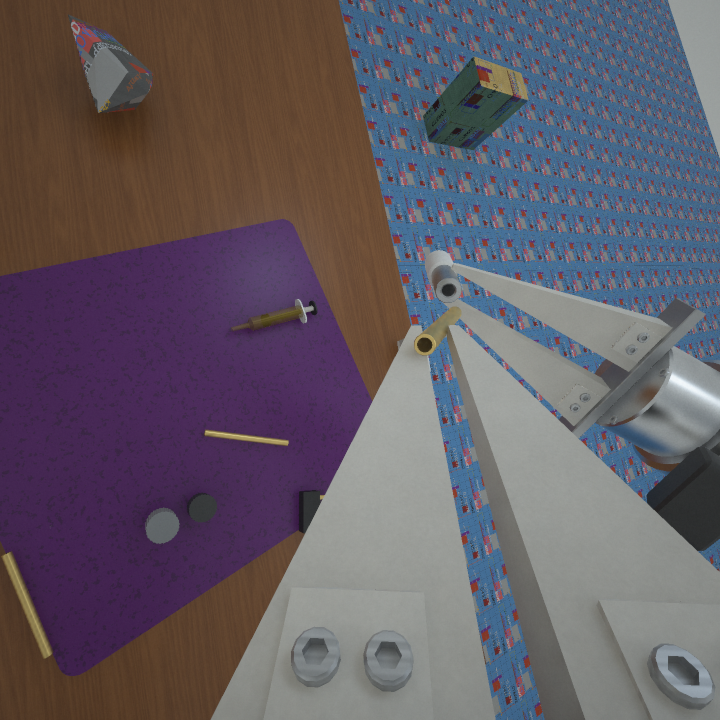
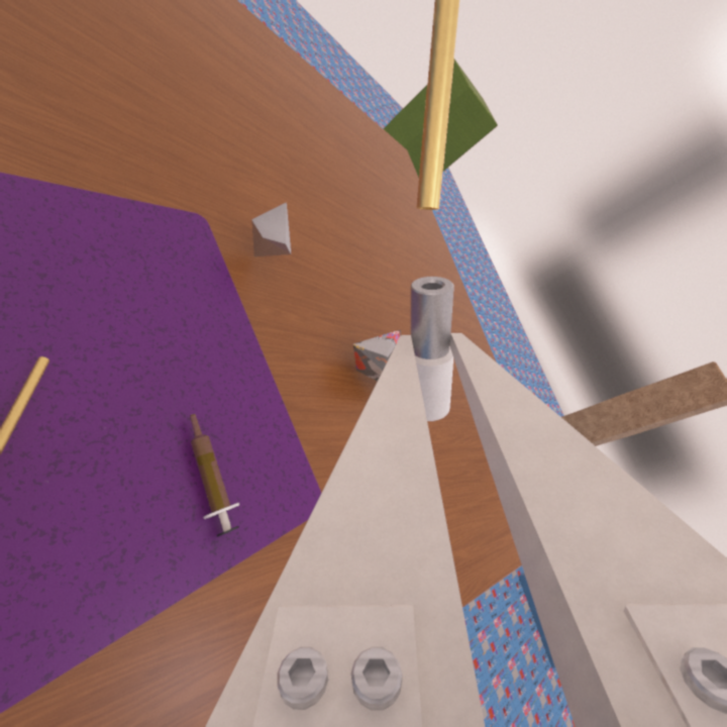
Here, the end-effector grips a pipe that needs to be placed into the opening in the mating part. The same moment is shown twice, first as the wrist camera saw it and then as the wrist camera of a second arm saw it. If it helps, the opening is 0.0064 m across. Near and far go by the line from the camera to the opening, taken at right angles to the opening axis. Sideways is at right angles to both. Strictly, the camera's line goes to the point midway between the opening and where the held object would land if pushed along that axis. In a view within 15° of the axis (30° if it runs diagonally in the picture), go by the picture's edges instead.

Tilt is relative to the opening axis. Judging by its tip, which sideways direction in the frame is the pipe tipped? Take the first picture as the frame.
Right

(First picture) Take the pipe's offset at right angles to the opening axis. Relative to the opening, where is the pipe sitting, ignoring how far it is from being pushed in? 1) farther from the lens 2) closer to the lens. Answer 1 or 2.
1

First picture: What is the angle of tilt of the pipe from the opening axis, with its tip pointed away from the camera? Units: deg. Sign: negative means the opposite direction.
+20.3

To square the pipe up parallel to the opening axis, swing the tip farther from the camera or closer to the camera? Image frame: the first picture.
Closer
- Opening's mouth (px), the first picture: [448, 290]
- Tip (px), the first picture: [454, 313]
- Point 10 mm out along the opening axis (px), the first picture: [451, 297]
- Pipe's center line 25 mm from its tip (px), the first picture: [448, 320]
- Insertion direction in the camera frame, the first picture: [0.06, -0.49, 0.87]
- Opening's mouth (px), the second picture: [432, 284]
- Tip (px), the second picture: [427, 208]
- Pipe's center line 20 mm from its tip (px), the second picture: [435, 127]
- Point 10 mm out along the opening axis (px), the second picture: [433, 252]
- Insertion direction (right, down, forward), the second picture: [0.06, 0.82, 0.57]
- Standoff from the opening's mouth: 0.0231 m
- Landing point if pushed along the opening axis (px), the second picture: [425, 286]
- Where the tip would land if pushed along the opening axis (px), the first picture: [448, 295]

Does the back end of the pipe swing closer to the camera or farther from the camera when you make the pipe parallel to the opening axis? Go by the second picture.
Closer

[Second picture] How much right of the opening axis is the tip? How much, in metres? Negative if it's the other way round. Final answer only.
-0.0020

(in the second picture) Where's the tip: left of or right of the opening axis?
Left
